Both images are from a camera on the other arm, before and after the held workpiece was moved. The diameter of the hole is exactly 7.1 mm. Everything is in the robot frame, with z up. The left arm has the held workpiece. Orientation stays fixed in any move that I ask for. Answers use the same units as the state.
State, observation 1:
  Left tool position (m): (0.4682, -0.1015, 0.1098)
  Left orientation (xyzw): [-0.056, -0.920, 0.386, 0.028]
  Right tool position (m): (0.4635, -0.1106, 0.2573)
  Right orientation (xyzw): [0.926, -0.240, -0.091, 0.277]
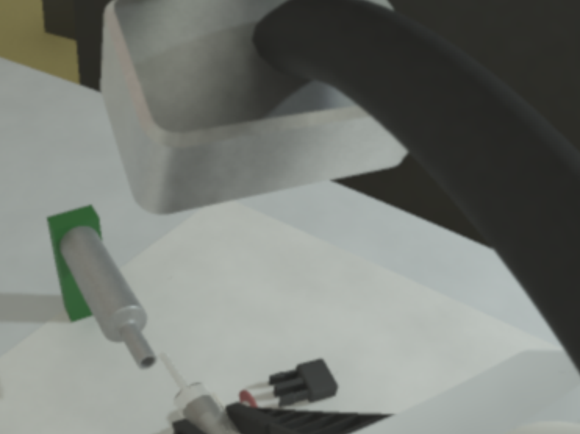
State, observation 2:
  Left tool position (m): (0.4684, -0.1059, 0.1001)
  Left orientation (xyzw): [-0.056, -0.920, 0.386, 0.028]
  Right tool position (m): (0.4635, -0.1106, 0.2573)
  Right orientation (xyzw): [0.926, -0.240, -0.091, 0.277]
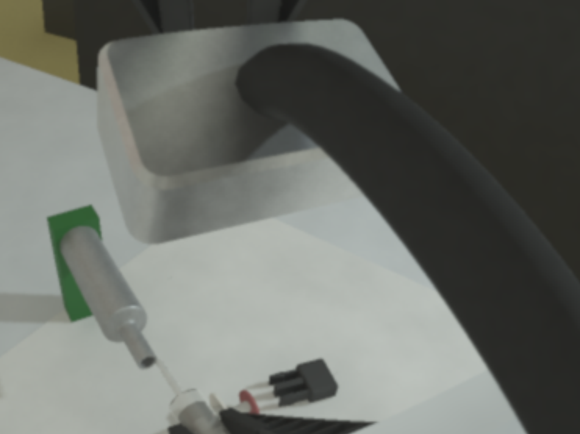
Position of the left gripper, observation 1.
(0.4682, -0.1015, 0.1098)

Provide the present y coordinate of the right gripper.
-0.1106 m
